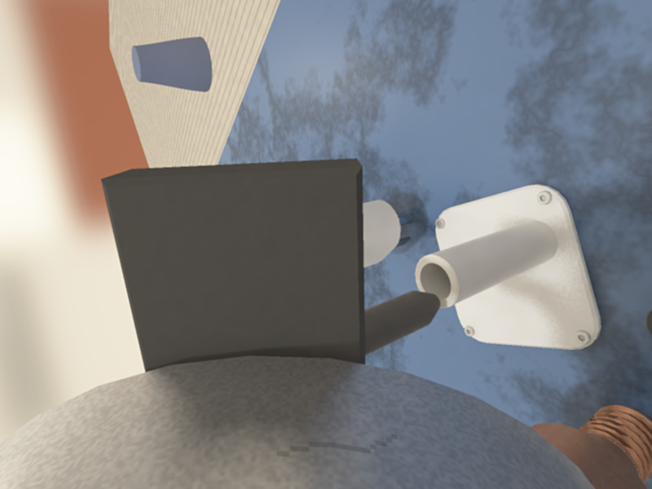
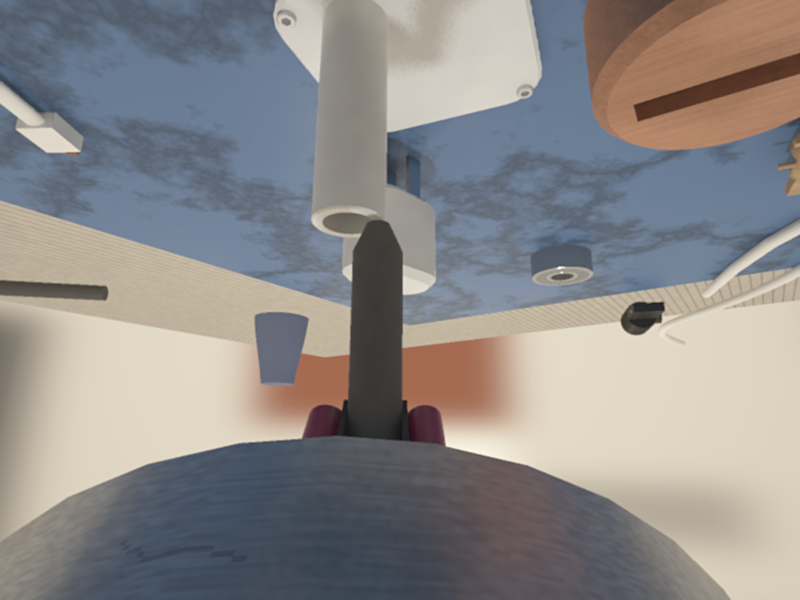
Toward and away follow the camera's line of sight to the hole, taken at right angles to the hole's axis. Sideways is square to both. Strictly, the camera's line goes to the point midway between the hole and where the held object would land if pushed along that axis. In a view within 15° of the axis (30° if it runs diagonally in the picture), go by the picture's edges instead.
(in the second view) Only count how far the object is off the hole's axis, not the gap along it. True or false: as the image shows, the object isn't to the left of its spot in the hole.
True

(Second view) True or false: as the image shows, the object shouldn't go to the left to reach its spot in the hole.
False
